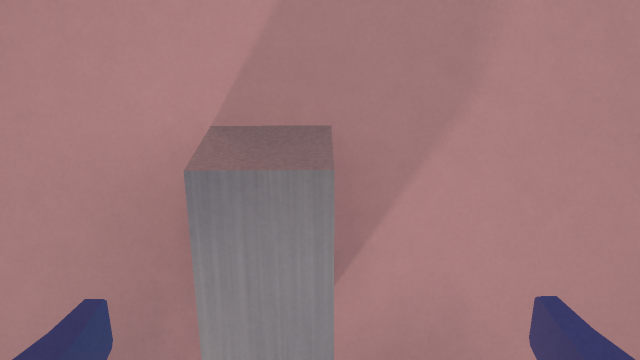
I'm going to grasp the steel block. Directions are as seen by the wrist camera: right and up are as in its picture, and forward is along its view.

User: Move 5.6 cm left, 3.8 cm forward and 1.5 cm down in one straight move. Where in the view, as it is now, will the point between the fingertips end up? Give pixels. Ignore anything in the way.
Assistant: [96, 344]

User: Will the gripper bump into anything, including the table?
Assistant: Yes
